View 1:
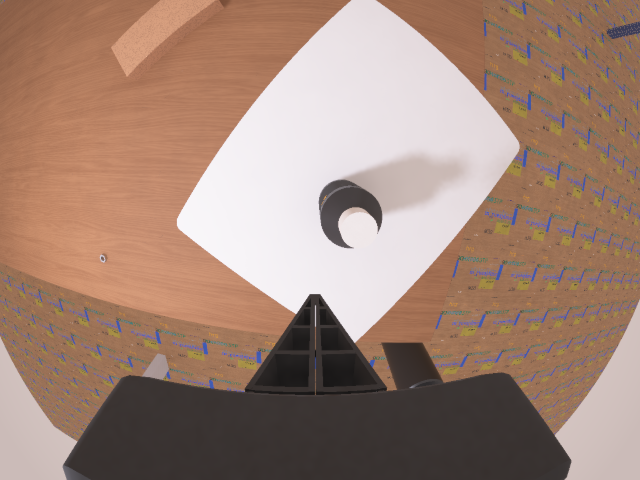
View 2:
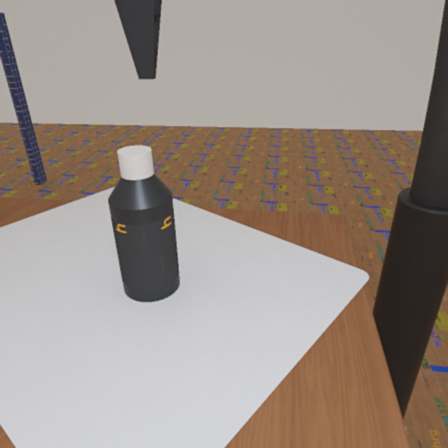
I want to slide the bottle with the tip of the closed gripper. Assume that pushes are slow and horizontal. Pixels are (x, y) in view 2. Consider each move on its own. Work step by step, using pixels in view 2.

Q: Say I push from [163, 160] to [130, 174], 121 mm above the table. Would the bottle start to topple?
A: Center of mass: [145, 234]
The push is 121 mm up, and the edge of the base is 28 mm past the center of mass.
Tipping takes table friction over about 0.2, and most tables have more.
Answer: Yes.

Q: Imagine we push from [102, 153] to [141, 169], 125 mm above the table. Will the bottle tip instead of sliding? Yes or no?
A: Center of mass: [145, 234]
The push is 125 mm up, and the edge of the base is 28 mm past the center of mass.
Tipping takes table friction over about 0.2, and most tables have more.
Answer: Yes
